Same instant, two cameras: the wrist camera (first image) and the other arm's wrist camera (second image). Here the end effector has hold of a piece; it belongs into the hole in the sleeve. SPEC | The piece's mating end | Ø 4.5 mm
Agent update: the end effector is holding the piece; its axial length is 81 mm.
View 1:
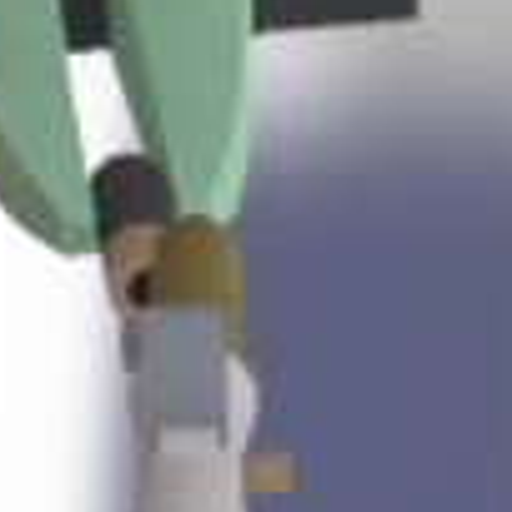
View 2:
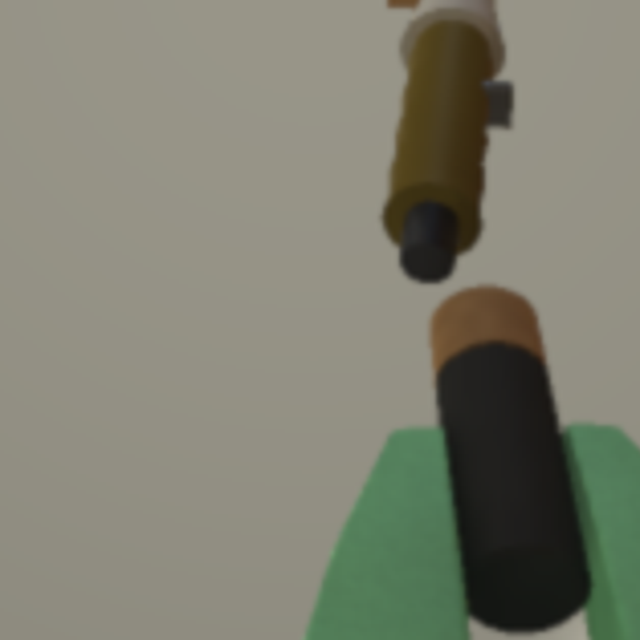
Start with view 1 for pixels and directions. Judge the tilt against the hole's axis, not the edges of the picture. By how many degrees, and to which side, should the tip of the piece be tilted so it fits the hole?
9° to the left

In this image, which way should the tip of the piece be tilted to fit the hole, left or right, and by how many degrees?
Left, 9 degrees

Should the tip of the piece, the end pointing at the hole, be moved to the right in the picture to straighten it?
No

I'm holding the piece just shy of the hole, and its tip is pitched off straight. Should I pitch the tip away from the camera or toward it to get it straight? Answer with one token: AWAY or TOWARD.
TOWARD

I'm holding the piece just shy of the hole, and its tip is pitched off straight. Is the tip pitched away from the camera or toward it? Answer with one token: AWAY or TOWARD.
AWAY

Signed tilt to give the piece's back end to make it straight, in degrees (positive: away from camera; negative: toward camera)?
+3°

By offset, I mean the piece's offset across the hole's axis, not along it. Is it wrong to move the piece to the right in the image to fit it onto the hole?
Yes

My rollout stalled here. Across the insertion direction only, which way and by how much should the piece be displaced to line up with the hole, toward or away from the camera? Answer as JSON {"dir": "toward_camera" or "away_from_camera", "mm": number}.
{"dir": "away_from_camera", "mm": 5}

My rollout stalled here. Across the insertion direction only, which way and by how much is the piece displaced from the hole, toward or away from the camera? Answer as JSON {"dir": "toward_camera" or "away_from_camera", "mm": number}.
{"dir": "toward_camera", "mm": 5}

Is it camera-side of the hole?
Yes.
